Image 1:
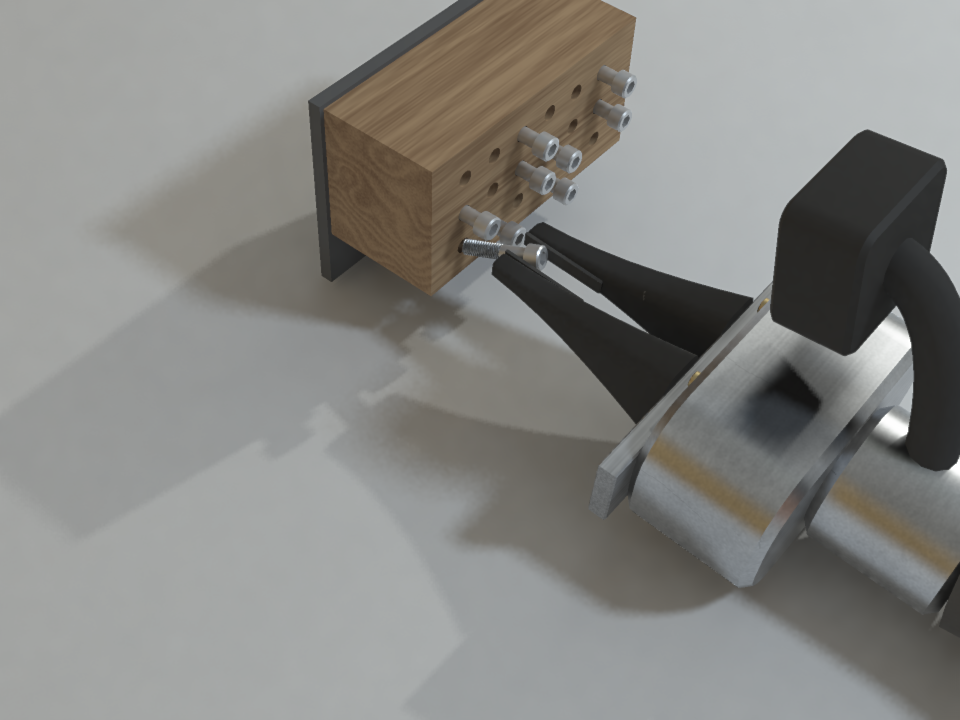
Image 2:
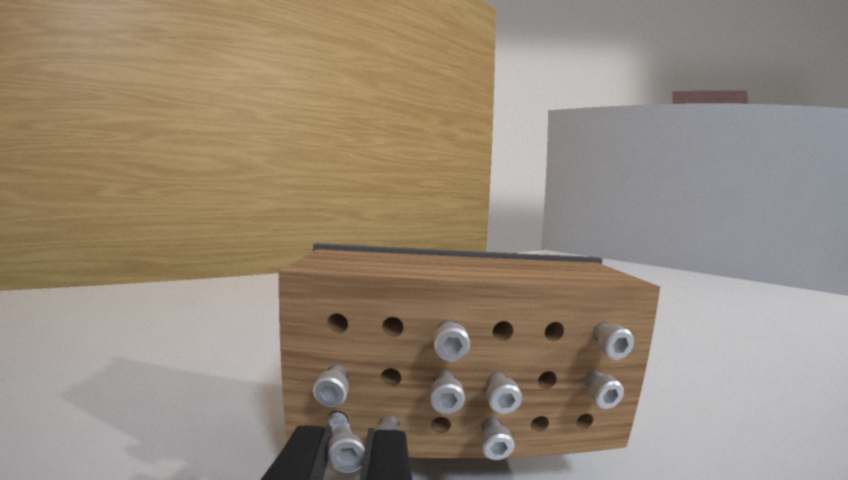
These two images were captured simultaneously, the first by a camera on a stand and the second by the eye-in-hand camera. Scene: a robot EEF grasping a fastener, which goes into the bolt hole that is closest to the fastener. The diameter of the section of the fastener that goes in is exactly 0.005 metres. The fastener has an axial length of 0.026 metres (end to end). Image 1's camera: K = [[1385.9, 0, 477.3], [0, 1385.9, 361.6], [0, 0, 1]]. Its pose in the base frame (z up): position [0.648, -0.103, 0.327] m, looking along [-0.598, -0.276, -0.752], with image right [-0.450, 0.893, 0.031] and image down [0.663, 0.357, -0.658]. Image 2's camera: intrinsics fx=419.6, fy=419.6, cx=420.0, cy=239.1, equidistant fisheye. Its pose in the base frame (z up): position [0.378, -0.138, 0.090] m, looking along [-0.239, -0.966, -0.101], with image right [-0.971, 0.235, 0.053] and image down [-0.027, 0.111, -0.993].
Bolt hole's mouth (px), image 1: (463, 245)
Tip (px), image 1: (465, 246)
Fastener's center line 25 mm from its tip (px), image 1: (539, 257)
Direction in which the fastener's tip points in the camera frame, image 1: [-0.88, -0.17, 0.44]
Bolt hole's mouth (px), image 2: (338, 419)
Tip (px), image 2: (337, 421)
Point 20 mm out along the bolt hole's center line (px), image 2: (323, 462)
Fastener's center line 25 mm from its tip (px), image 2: (347, 454)
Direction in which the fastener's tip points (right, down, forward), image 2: [-0.26, 0.13, 0.96]
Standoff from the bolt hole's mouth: 1 mm
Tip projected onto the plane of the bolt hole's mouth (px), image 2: (338, 419)
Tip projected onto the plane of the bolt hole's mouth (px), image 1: (463, 245)
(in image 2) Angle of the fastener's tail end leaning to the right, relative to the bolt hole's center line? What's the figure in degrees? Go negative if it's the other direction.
+9
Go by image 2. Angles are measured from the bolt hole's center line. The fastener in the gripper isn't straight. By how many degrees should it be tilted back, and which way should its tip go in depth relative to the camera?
18°, tip toward the camera
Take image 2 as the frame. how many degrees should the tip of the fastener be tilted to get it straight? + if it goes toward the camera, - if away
+18°
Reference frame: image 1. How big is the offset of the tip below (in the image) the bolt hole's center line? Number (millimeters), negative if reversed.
0
